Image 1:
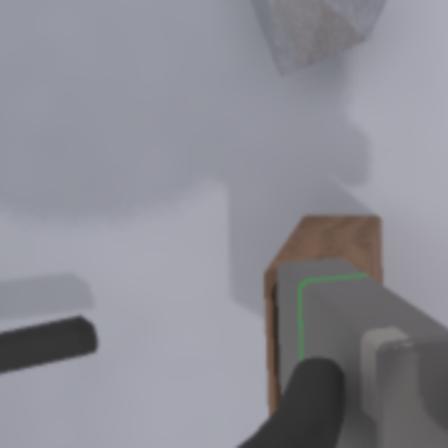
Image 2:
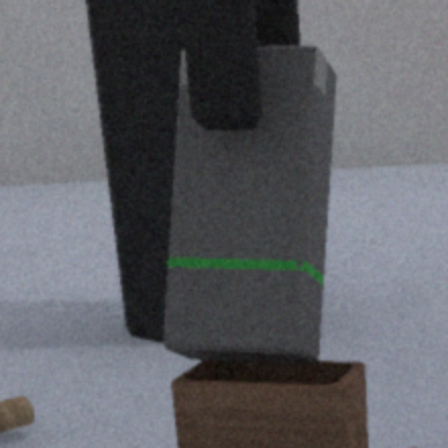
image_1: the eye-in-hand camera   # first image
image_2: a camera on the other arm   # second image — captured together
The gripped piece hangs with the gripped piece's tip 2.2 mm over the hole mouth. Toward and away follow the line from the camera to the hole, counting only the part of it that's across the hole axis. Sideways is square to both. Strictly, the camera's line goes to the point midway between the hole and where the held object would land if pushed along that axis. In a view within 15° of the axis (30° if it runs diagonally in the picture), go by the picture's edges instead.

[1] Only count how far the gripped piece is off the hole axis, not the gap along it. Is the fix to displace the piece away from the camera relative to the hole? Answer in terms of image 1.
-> Yes
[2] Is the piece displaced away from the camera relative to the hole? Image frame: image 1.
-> No
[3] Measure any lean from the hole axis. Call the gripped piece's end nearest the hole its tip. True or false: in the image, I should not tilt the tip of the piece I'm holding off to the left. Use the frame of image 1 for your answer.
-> True
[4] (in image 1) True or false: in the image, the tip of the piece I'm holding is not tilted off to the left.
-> False
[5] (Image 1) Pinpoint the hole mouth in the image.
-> (316, 351)
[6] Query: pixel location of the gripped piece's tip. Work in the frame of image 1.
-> (312, 328)
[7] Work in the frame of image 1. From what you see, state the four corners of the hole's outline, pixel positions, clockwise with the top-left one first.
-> (271, 276), (357, 276), (359, 423), (275, 423)
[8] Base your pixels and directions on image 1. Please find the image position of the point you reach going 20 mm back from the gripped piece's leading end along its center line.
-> (352, 363)
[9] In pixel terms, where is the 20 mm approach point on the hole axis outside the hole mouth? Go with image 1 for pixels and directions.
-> (300, 391)
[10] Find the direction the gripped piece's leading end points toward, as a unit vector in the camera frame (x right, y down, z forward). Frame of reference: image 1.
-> [-0.39, -0.20, 0.90]
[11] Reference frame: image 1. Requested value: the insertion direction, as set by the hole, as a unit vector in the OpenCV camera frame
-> [0.00, -0.21, 0.98]
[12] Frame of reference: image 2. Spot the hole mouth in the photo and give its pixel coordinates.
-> (270, 371)
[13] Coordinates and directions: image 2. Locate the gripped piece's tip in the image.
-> (241, 356)
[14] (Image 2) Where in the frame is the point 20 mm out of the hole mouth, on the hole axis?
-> (260, 243)
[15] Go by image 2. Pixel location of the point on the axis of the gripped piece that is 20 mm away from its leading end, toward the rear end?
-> (249, 231)
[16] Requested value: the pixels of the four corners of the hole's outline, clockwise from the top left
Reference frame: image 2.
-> (178, 379), (211, 358), (357, 363), (334, 385)
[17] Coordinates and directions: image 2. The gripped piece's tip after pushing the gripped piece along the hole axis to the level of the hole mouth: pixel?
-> (243, 370)
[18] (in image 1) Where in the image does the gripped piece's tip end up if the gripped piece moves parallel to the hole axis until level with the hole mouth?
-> (314, 324)
